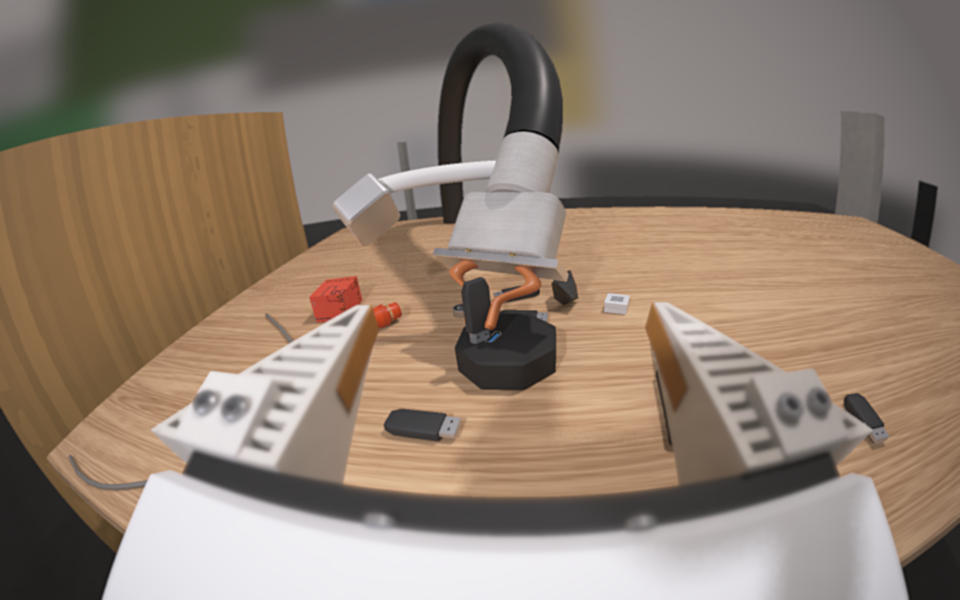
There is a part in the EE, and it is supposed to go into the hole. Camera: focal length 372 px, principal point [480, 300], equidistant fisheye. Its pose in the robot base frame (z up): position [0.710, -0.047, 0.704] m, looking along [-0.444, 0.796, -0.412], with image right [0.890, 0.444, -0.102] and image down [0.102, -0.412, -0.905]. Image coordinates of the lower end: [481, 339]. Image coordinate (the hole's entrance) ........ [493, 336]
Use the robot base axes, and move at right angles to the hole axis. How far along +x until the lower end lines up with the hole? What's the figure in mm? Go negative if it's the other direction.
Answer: 7
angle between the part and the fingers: 41.6°

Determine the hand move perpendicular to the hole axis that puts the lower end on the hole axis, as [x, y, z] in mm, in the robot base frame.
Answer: [6.6, 6.6, 0.0]

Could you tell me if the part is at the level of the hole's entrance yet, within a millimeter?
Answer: yes

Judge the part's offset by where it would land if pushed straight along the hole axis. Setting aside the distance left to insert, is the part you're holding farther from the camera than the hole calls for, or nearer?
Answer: Nearer

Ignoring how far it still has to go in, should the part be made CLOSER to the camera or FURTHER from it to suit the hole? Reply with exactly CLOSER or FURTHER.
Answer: FURTHER
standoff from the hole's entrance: 0 mm
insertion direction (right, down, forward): [0.10, 0.91, 0.41]

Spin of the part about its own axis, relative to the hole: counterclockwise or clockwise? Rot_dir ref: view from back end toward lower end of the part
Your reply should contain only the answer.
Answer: clockwise

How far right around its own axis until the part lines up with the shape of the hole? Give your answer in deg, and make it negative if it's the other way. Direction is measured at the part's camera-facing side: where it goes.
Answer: 23.8

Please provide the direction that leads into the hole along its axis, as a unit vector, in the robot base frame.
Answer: [0.00, 0.00, -1.00]
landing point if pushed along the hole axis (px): [481, 340]
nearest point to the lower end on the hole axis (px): [493, 336]
